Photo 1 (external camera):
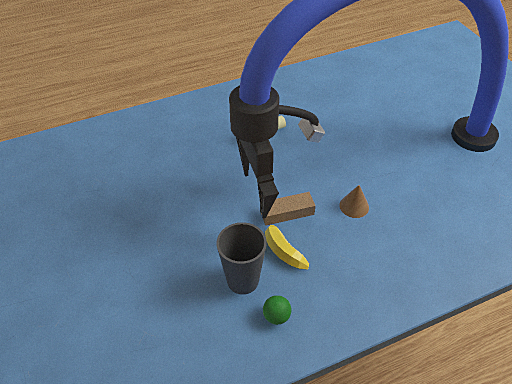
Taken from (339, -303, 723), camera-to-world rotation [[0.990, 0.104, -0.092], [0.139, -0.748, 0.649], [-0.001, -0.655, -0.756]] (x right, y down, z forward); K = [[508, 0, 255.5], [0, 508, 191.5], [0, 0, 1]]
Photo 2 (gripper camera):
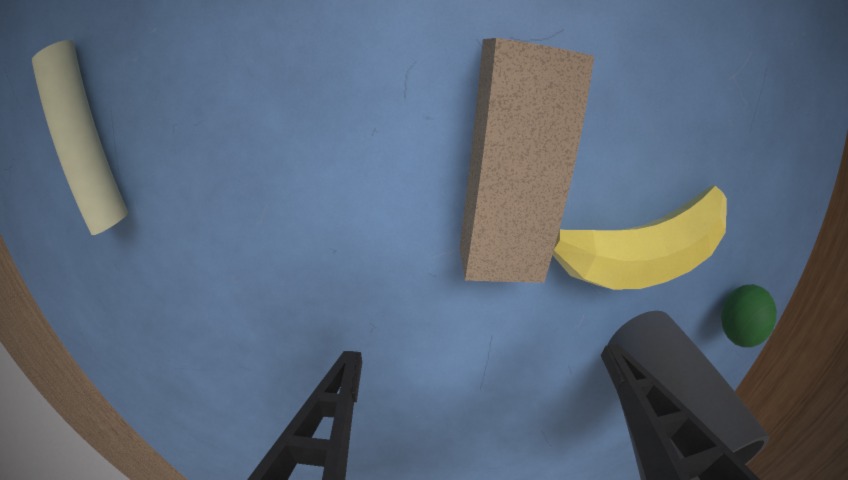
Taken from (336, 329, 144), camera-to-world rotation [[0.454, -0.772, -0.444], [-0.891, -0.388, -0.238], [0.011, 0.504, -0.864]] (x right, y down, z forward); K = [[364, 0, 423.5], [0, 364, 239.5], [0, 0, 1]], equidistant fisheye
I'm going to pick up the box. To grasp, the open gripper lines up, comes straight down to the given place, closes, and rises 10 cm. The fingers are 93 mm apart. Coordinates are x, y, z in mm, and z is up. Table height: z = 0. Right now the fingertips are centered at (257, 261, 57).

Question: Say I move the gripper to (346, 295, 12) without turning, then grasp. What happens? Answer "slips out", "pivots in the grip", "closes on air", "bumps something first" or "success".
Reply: success

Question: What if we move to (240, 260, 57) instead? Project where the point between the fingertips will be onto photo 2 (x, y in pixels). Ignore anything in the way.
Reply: (468, 384)

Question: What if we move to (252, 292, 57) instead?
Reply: (406, 342)

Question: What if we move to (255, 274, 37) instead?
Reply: (451, 314)
